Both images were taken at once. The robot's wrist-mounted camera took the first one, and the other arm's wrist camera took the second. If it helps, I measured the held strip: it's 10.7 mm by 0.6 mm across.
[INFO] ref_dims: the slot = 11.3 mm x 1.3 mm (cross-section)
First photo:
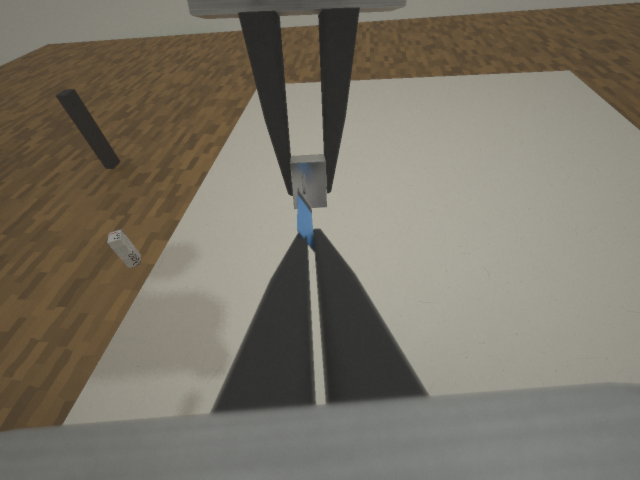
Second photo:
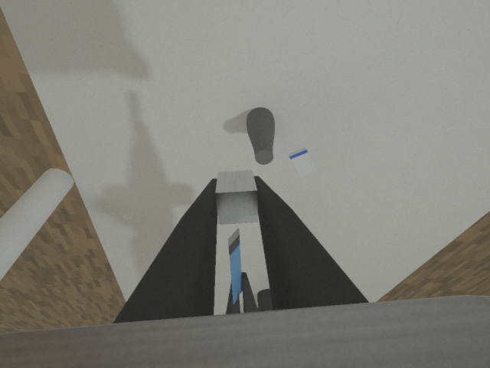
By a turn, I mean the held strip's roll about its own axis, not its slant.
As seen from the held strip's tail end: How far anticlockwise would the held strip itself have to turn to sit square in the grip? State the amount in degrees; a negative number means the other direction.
-31
